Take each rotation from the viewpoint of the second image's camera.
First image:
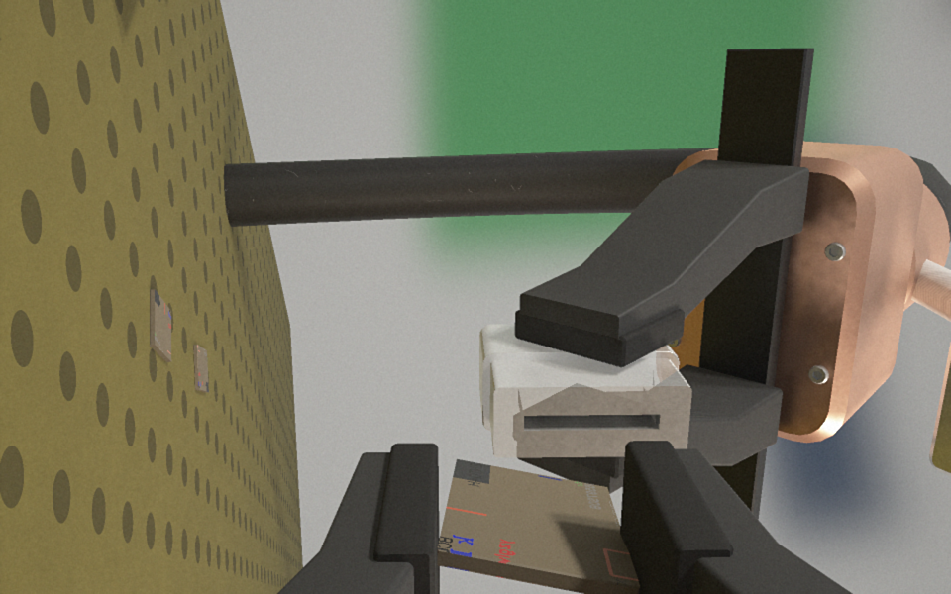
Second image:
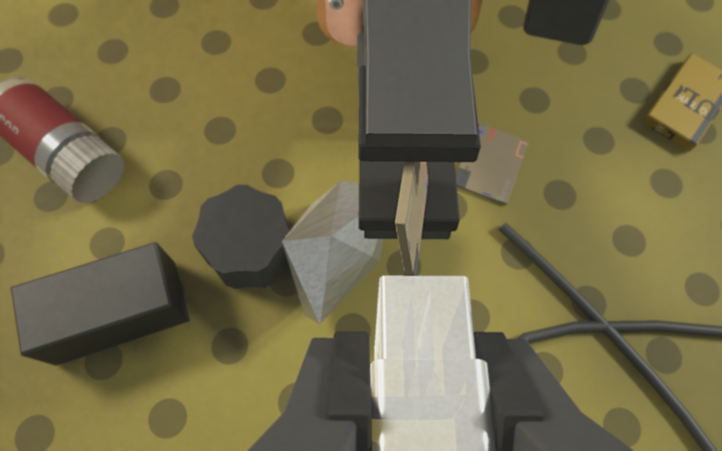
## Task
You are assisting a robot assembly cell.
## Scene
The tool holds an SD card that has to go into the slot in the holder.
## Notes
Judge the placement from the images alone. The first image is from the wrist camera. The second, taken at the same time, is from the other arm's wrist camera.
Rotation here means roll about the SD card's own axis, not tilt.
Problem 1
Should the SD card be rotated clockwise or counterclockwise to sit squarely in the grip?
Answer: clockwise
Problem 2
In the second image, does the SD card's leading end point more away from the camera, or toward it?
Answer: toward
